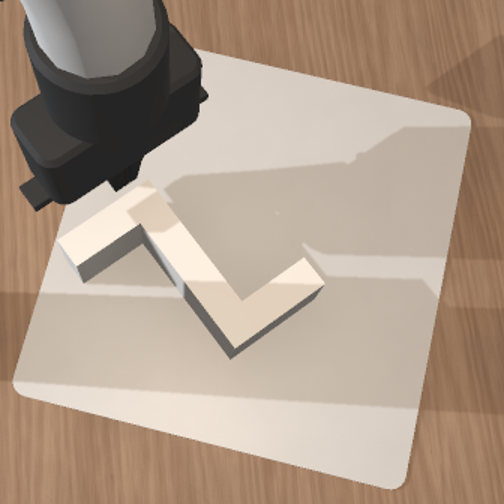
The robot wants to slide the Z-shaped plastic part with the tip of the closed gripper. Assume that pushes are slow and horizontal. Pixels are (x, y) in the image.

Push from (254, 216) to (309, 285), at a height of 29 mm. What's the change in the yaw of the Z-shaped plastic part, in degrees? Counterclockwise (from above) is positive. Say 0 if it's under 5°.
-9
